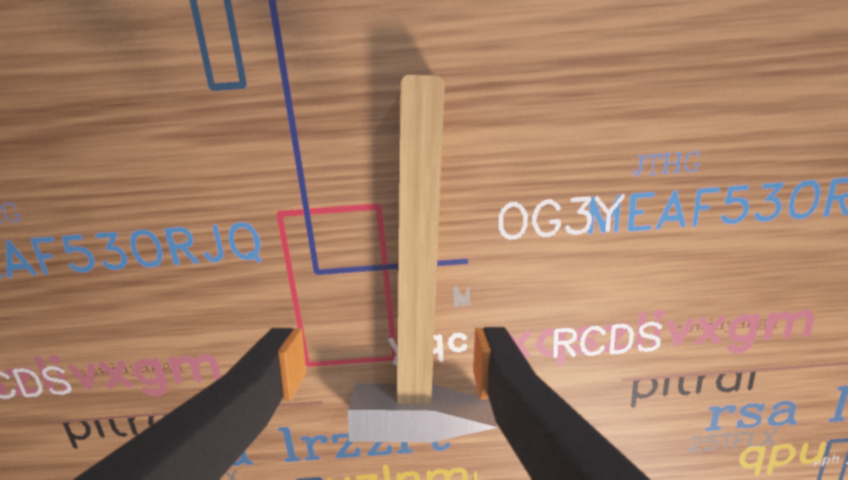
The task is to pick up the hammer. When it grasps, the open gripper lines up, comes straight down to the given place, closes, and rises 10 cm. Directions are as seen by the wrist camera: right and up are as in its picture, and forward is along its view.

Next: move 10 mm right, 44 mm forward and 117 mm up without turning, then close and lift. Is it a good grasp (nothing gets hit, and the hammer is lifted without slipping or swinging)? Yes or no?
No

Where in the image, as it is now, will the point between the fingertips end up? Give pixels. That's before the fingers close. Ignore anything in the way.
[419, 78]

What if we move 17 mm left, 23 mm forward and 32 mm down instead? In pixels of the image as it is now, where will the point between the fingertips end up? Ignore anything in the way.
[354, 408]

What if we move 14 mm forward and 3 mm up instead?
[393, 329]

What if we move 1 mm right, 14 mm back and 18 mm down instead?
[389, 423]
